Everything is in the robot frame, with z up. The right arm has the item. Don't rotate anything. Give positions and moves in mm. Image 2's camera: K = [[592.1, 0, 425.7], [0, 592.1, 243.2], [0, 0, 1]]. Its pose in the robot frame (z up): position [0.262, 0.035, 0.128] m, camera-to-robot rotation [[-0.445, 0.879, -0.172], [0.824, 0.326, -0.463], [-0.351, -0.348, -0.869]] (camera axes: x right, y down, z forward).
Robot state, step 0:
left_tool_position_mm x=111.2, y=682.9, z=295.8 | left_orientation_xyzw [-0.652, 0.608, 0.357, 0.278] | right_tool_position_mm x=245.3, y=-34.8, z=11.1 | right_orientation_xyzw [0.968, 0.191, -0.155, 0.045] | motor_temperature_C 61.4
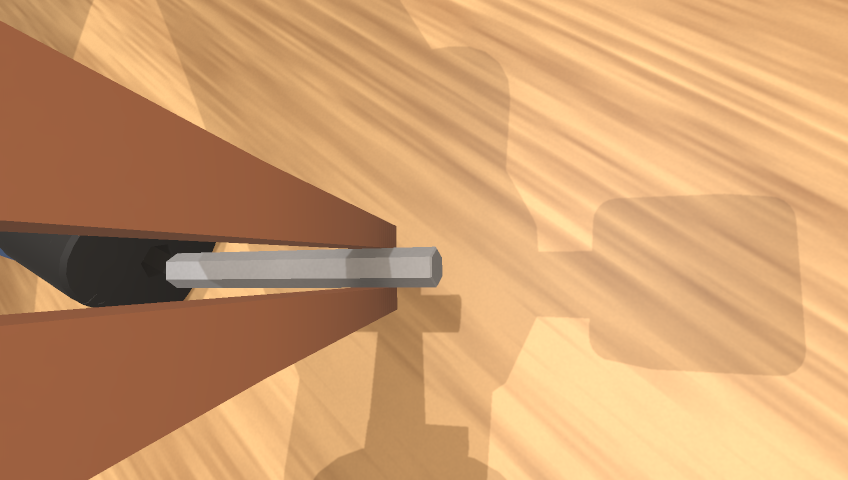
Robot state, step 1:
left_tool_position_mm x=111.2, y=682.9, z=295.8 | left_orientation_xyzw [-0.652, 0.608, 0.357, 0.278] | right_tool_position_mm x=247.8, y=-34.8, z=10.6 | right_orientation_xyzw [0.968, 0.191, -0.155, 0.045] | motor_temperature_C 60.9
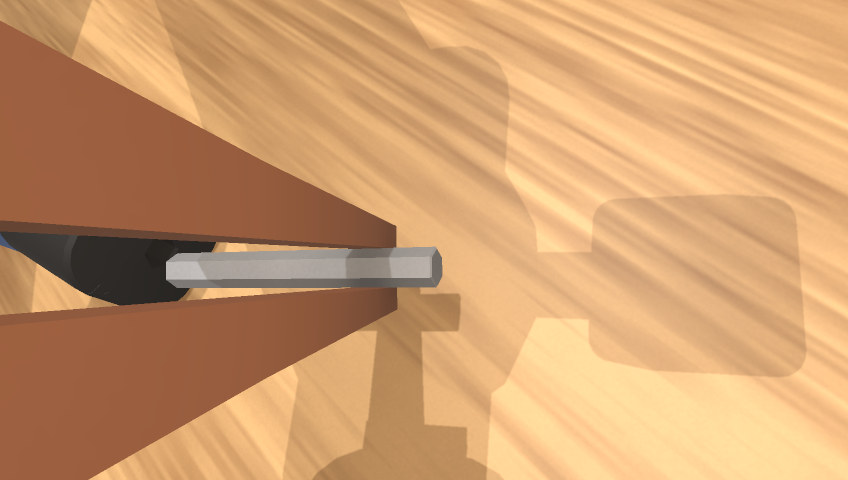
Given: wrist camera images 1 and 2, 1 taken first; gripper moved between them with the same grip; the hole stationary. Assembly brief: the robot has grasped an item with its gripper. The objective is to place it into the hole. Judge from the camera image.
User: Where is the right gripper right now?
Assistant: x=247.8, y=-34.8, z=10.6
